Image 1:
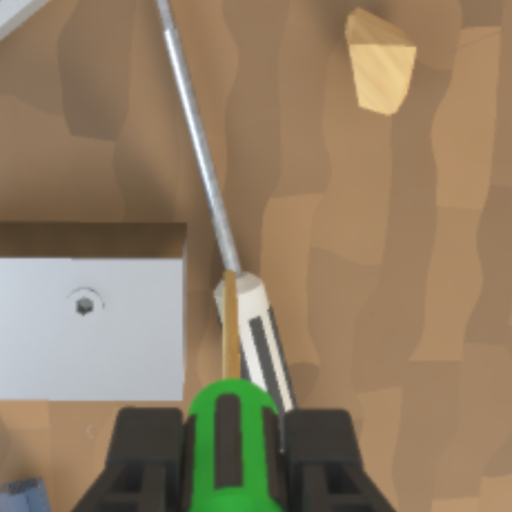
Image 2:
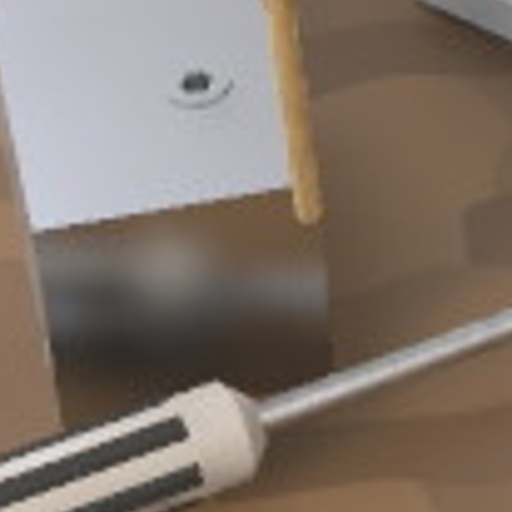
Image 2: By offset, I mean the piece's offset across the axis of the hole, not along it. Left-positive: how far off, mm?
-12.1 mm
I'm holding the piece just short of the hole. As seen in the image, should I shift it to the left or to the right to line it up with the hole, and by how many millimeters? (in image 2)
To the left, 12.1 mm
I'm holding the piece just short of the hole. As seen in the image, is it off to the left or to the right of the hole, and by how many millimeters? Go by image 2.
To the right, 12.1 mm
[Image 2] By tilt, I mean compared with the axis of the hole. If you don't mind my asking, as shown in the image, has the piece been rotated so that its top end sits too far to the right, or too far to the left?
Its top end sits 2° too far to the left.
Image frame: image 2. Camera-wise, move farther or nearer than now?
Farther
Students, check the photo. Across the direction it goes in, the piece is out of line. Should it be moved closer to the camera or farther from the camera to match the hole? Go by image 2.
Farther
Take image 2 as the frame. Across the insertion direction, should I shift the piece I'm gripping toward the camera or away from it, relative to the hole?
I should shift it away from the camera.
